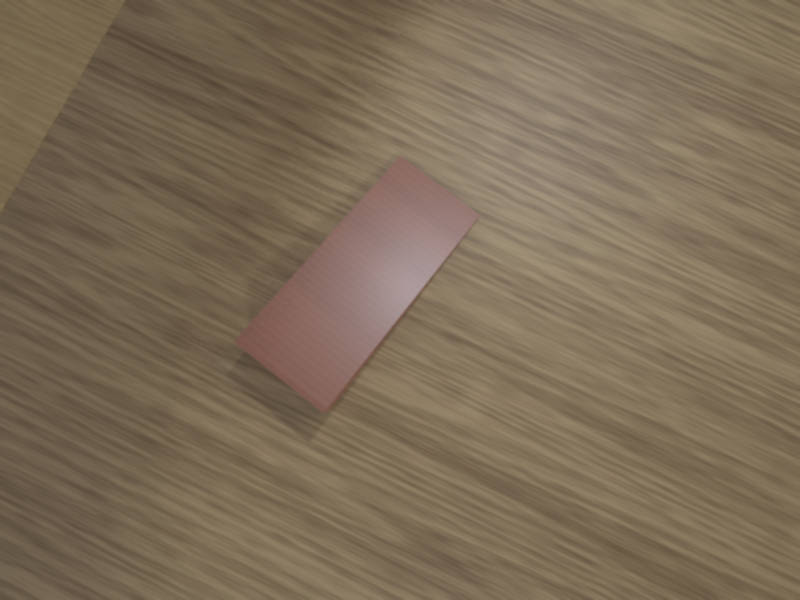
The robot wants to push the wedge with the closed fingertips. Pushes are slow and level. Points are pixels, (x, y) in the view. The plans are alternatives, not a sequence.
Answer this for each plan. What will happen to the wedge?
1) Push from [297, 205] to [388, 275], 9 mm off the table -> It slides, and turns clockwise by about 35° (seen from above).
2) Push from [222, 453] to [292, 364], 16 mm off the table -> It slides along with almost no turn.
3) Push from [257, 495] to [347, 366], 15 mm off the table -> It slides, and turns counterclockwise by about 15° (seen from above).
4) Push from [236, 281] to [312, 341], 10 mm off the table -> It slides, and turns counterclockwise by about 25° (seen from above).
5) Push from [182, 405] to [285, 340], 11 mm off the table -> It slides along with almost no turn.
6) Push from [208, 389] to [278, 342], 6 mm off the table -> It slides along with almost no turn.
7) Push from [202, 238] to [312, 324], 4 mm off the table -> It slides, and turns counterclockwise by about 20° (seen from above).
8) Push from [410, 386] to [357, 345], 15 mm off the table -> It slides, and turns clockwise by about 5° (seen from above).
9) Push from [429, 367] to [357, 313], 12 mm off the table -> It slides along with almost no turn.
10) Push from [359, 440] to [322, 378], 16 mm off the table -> It slides, and turns clockwise by about 10° (seen from above).
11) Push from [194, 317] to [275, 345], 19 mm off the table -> It slides, and turns counterclockwise by about 15° (seen from above).
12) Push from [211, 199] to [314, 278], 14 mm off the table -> It slides along with almost no turn.
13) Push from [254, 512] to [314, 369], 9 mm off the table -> It slides along with almost no turn.
